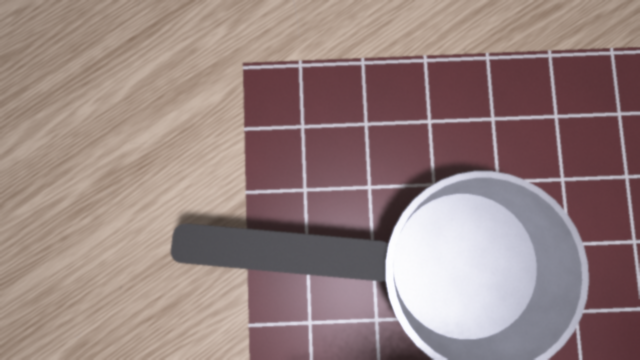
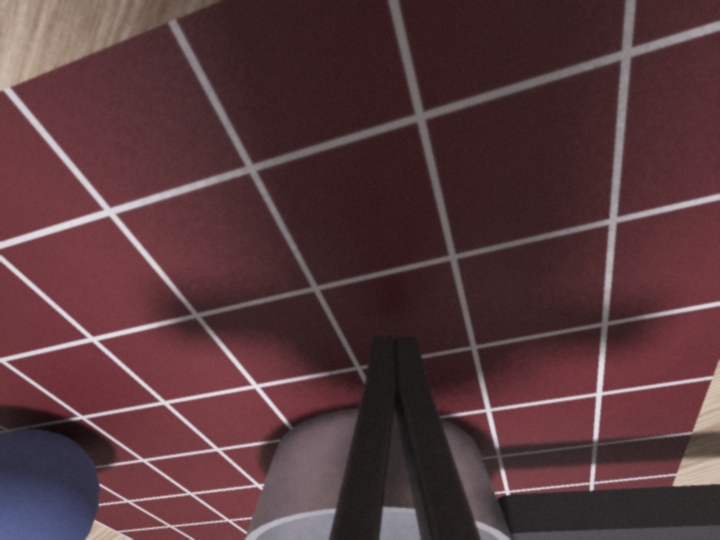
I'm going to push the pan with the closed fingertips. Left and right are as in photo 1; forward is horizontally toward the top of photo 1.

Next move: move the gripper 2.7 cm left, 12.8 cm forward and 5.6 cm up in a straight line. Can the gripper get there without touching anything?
No
